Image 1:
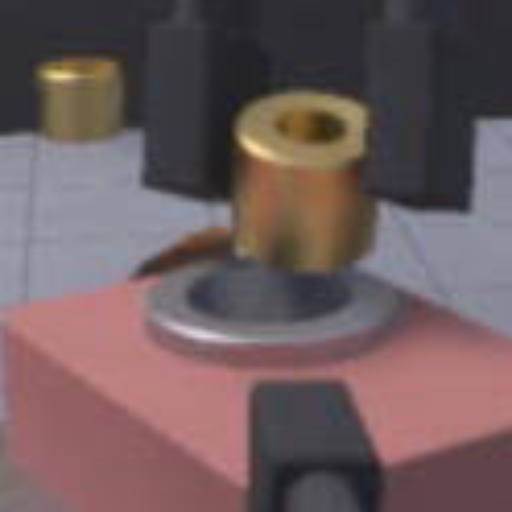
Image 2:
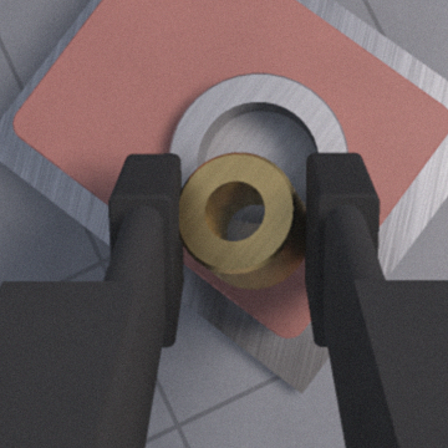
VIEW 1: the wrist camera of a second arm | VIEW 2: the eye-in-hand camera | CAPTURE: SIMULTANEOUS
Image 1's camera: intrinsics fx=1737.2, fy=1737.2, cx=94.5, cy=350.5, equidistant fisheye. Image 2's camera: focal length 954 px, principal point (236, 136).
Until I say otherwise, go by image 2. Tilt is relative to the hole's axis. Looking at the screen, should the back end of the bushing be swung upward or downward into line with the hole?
downward

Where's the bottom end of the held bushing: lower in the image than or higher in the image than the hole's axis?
Lower

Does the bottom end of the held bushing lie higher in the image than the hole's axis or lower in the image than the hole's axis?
Lower

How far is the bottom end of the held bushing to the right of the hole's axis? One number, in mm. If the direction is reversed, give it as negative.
-0.4

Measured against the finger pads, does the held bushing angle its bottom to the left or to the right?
Right

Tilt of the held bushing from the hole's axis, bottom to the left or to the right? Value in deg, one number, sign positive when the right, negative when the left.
8

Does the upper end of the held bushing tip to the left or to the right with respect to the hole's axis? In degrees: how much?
8 deg left
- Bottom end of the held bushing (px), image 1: (303, 232)
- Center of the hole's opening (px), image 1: (269, 294)
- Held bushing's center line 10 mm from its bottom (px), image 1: (308, 170)
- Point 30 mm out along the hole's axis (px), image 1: (267, 74)
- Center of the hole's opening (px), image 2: (258, 162)
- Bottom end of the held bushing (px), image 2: (254, 232)
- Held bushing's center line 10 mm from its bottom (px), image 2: (243, 220)
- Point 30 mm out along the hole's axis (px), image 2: (248, 148)
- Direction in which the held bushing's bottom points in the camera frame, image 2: [0.21, 0.30, 0.93]
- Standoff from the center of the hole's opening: 4.8 mm
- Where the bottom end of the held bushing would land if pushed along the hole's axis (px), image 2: (255, 232)
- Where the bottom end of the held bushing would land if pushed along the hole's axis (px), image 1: (303, 265)
